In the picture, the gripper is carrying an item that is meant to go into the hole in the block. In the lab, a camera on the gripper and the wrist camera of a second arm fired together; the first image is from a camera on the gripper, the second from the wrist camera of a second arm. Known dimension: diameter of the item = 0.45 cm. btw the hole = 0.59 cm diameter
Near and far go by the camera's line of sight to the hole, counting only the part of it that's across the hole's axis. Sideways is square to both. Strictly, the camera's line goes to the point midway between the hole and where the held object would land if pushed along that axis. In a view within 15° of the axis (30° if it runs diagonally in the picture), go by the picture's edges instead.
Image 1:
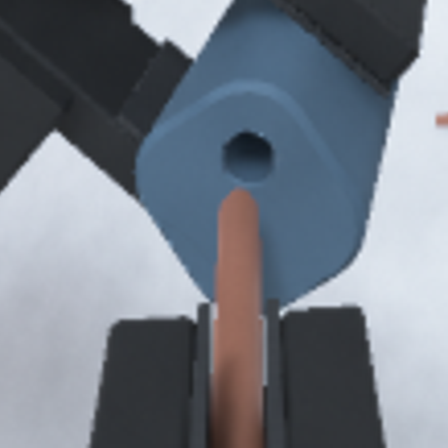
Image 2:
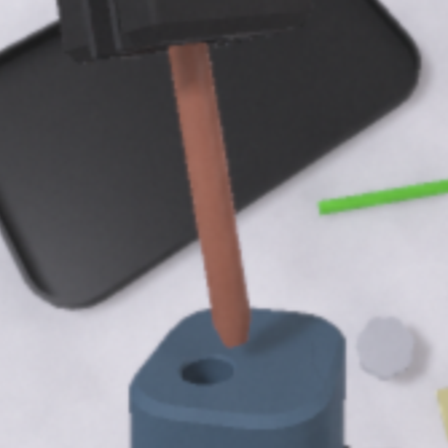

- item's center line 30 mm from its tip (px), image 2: [194, 87]
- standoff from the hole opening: 2 mm
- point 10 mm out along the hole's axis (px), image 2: [207, 284]
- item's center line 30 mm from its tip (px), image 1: [237, 384]
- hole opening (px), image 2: [208, 368]
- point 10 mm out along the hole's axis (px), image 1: [226, 209]

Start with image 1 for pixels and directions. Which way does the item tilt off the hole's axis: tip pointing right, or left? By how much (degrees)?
left, 12°

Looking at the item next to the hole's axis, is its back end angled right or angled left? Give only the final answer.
right

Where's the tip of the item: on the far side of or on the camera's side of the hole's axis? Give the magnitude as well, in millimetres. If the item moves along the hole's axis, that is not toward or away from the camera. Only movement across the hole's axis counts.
far side, 4 mm

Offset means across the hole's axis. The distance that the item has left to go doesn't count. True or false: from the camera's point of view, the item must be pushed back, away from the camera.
False
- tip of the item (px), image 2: [236, 342]
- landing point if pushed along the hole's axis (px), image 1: [243, 189]

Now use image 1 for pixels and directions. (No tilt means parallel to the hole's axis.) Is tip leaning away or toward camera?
away

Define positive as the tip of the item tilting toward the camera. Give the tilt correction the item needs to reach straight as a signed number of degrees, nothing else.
7
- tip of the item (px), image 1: [239, 200]
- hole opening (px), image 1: [248, 159]
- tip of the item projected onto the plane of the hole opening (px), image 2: [236, 359]
